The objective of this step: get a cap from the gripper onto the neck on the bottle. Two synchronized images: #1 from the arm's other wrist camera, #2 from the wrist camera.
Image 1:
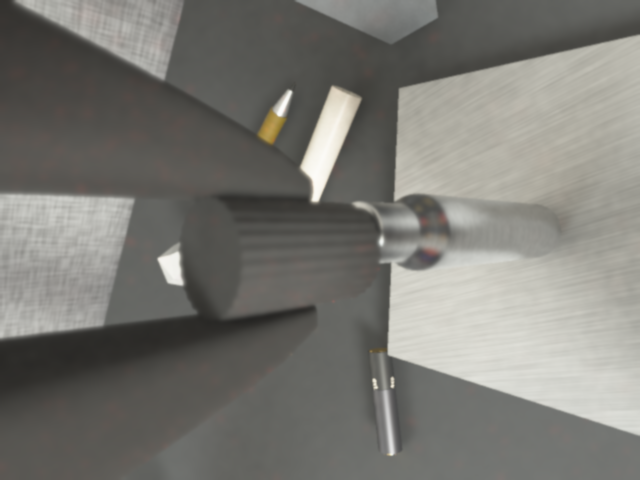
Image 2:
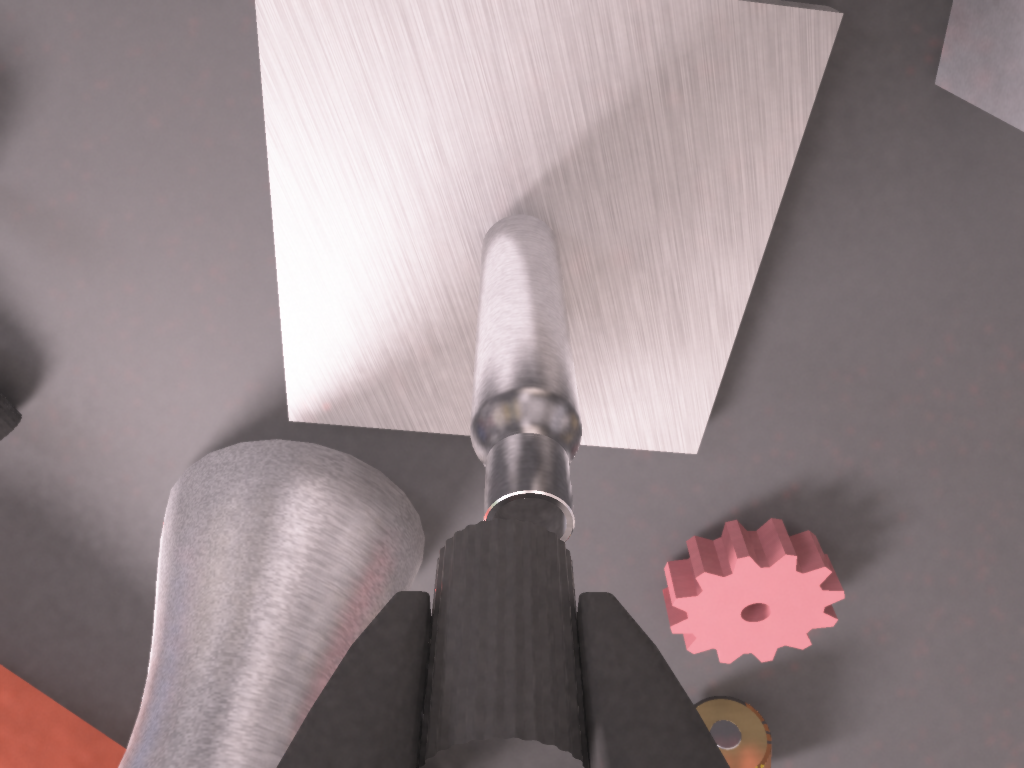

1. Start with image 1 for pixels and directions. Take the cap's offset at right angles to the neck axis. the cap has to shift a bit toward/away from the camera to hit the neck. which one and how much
away, 2 mm

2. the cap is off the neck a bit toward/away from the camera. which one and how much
toward, 2 mm

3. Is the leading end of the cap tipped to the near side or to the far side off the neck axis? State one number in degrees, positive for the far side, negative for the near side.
0

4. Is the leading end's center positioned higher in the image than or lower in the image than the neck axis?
Lower

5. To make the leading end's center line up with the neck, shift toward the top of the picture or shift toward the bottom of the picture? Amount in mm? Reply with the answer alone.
Up, 3 mm
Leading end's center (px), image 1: [343, 250]
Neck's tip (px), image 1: [357, 233]
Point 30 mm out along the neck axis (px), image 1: [226, 234]
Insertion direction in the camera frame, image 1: [0.73, -0.02, 0.68]
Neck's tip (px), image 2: [529, 525]
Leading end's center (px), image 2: [504, 566]
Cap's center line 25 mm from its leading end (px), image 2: [503, 750]
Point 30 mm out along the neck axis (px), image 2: [536, 734]
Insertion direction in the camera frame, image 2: [-0.01, -0.58, 0.81]
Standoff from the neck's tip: 6 mm
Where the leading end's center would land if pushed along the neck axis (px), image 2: [504, 533]
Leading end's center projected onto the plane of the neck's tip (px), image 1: [364, 249]

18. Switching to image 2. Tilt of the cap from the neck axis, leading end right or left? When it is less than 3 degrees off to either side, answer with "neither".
neither
